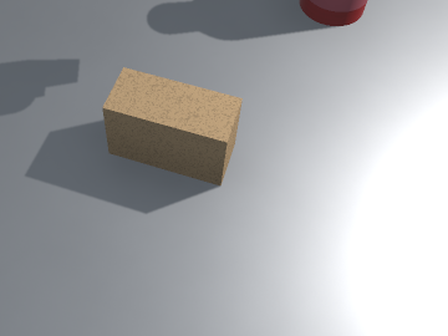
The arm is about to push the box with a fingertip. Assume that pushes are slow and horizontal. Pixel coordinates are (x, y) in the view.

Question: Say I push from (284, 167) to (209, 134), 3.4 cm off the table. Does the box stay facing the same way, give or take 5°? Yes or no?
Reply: Yes
